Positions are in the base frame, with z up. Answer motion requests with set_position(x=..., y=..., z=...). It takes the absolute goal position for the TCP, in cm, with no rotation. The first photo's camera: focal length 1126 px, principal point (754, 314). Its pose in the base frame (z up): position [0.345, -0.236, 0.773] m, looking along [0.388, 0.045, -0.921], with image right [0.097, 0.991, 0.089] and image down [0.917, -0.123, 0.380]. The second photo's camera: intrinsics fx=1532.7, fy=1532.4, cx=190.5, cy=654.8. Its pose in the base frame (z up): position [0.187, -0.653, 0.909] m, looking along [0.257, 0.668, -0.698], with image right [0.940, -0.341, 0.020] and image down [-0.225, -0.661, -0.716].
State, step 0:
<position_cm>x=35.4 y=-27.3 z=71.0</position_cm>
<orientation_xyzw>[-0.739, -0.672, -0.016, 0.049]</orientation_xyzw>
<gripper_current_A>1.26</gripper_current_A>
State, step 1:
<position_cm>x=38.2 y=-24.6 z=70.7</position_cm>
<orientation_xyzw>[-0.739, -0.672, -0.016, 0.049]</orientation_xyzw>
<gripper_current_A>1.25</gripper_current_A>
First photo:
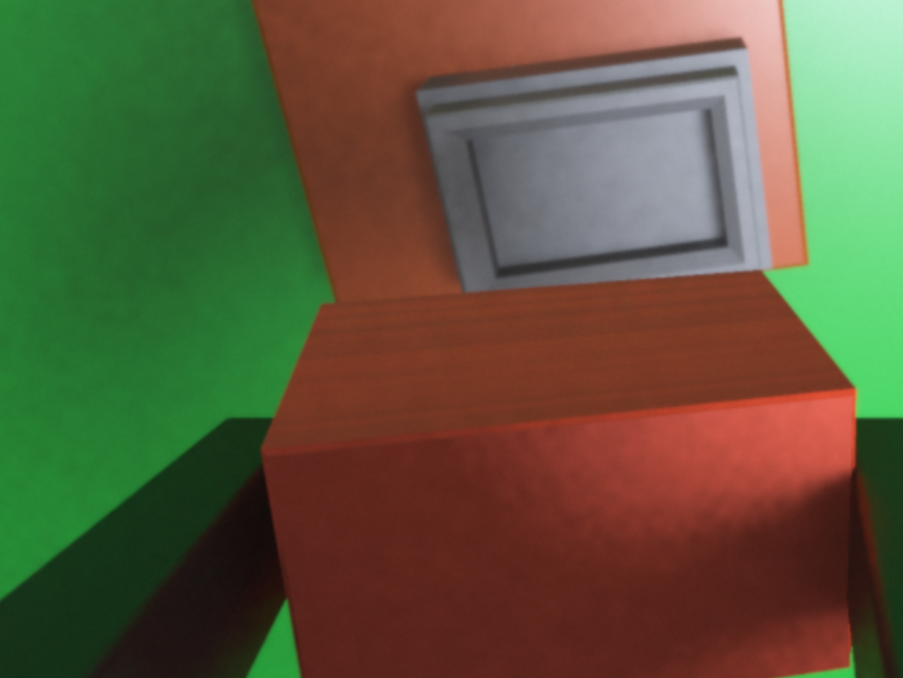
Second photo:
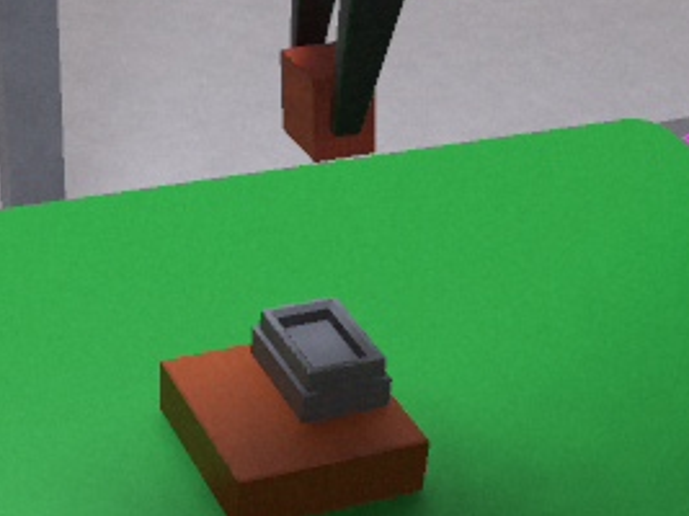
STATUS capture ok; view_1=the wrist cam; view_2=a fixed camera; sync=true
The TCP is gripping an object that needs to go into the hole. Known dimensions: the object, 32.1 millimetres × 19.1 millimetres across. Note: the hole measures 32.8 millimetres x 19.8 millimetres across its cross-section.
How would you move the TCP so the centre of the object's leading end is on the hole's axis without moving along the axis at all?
set_position(x=38.6, y=-24.6, z=70.7)
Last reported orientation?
[-0.739, -0.672, -0.016, 0.049]
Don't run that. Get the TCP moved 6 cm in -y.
set_position(x=38.2, y=-30.6, z=70.7)
